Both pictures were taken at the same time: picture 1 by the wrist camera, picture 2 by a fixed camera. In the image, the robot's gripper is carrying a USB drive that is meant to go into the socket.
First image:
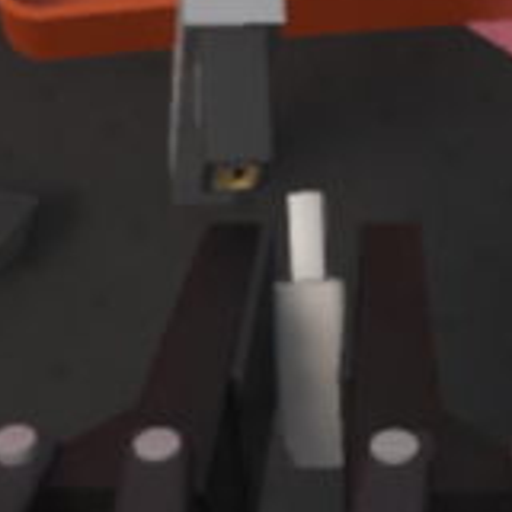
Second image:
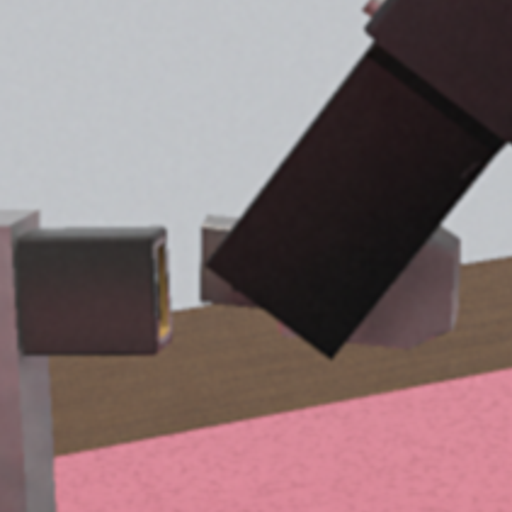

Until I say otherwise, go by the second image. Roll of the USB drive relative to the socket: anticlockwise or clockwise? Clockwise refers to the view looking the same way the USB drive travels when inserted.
Anticlockwise
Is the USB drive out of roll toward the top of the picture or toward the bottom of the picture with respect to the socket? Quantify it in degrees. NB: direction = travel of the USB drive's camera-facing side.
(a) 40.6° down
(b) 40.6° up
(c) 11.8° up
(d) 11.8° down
d
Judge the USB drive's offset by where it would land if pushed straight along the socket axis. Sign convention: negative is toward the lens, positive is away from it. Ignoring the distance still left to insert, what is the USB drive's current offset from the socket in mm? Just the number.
9.2
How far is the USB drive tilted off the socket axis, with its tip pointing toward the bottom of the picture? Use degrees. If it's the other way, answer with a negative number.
-6.4
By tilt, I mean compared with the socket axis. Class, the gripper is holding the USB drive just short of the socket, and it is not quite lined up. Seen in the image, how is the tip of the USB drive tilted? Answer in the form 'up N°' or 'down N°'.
up 6.4°
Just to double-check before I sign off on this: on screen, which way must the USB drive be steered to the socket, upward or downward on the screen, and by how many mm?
Downward, 4.3 mm
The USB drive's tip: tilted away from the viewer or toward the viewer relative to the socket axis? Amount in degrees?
Toward, 1.2°
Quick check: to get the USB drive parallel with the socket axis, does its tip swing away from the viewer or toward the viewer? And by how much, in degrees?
Away, 1.2°
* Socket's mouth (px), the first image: (235, 177)
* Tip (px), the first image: (308, 196)
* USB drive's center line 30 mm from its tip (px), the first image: (318, 413)
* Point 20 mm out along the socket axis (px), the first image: (242, 320)
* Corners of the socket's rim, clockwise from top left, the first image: (219, 167), (257, 166), (250, 187), (214, 188)
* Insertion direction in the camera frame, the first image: [-0.07, -0.98, 0.16]
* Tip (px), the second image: (202, 258)
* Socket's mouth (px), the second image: (162, 290)
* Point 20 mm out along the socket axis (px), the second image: (303, 288)
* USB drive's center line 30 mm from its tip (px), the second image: (410, 279)
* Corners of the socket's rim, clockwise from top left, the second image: (155, 248), (164, 242), (169, 331), (160, 338)
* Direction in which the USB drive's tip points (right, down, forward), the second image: [-0.99, -0.10, 0.10]
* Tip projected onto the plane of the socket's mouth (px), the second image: (178, 258)
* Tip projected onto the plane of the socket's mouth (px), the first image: (306, 171)
